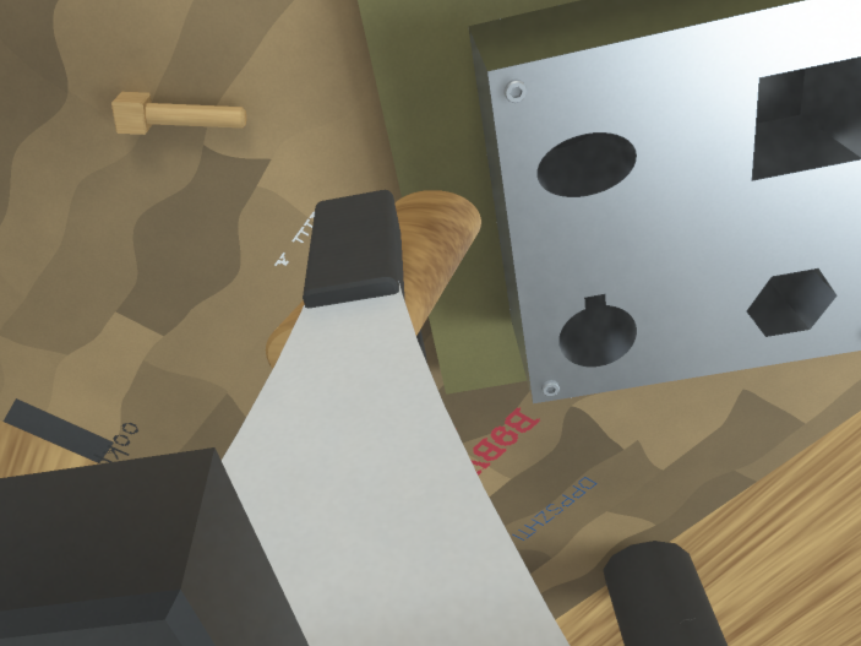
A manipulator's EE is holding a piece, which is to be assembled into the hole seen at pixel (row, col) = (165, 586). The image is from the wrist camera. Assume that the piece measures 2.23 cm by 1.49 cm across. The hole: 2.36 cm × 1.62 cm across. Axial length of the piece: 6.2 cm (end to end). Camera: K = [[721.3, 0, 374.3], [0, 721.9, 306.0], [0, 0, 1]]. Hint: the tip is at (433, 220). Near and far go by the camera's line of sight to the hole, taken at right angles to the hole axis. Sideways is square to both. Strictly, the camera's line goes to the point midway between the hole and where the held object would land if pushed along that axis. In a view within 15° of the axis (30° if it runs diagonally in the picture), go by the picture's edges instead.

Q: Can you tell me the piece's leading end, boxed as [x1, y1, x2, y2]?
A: [391, 192, 477, 247]
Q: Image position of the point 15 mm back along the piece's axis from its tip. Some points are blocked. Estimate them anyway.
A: (414, 245)
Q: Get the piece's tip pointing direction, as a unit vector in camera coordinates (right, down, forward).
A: [0.34, -0.45, 0.82]
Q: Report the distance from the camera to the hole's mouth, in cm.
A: 18.3 cm
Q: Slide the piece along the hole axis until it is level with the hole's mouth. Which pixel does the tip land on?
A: (429, 192)
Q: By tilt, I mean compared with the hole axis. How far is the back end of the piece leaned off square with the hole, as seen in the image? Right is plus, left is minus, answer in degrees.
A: -16°
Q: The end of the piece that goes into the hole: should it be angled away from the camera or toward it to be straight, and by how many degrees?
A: Toward the camera, 13°
